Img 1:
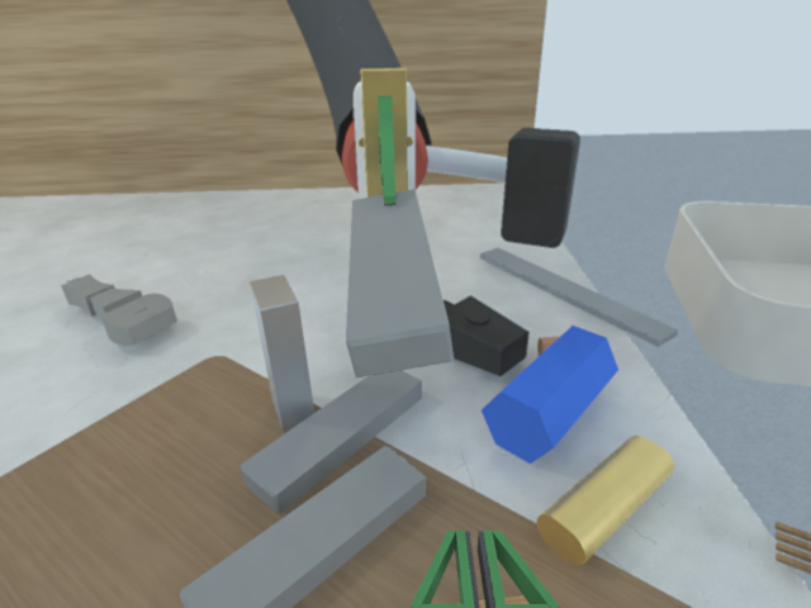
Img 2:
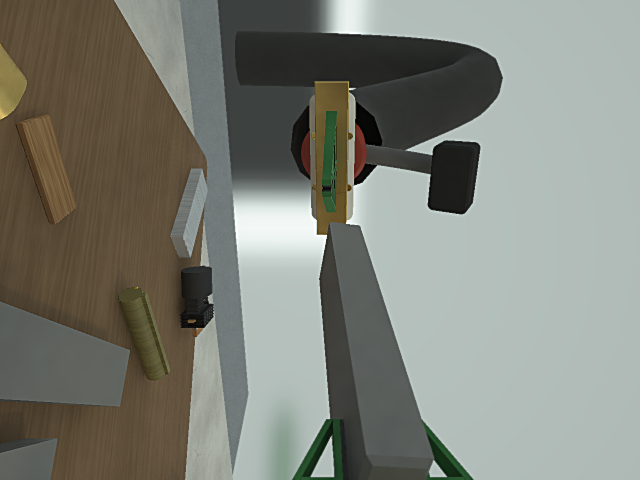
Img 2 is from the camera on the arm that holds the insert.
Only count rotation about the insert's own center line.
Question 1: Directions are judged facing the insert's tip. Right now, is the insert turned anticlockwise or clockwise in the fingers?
Anticlockwise
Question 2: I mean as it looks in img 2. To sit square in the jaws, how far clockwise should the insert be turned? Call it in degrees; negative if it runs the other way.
-8.7
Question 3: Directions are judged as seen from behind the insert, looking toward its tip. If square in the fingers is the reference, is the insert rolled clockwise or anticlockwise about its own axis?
Clockwise
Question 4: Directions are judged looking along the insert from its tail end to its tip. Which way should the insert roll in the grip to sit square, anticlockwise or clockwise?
Anticlockwise
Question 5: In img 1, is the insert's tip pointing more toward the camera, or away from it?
Toward
